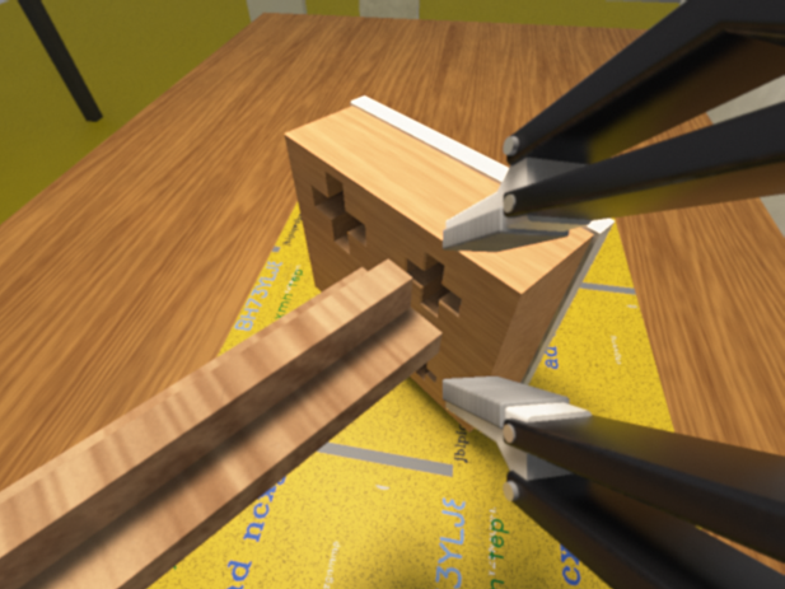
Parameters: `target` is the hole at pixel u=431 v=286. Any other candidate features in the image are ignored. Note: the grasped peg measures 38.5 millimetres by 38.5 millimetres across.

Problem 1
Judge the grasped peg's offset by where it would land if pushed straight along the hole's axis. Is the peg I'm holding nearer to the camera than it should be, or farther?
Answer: It's nearer than it should be.
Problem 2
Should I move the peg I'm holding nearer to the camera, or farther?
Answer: I should move it farther.
